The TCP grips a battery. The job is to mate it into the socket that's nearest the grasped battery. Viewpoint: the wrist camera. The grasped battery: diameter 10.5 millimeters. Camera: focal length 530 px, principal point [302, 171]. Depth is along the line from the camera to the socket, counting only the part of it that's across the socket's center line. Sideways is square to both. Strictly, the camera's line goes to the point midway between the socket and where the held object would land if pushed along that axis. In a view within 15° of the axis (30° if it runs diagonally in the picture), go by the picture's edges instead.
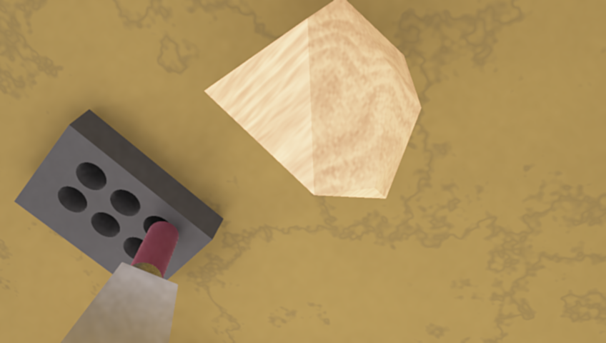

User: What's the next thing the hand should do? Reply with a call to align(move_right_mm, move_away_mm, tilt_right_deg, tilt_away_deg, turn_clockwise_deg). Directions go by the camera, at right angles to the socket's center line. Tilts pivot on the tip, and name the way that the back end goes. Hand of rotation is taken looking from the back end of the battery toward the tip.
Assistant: align(-2.7, 0.5, -5, 13, 0)
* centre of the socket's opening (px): [158, 228]
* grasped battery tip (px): [163, 234]
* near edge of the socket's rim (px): [164, 219]
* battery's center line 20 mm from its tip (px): [149, 266]
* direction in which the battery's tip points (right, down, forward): [-0.02, -0.39, 0.92]
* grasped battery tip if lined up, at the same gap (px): [156, 230]
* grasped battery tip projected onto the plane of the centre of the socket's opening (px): [165, 232]
